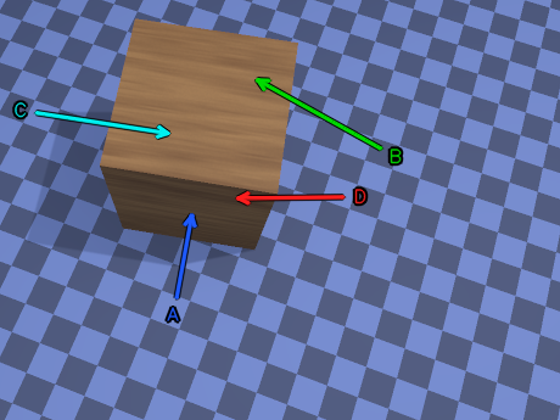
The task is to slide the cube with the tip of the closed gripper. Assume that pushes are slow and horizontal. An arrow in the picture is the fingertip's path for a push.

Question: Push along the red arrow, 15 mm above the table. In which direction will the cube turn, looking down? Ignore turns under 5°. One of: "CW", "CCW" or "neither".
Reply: CW
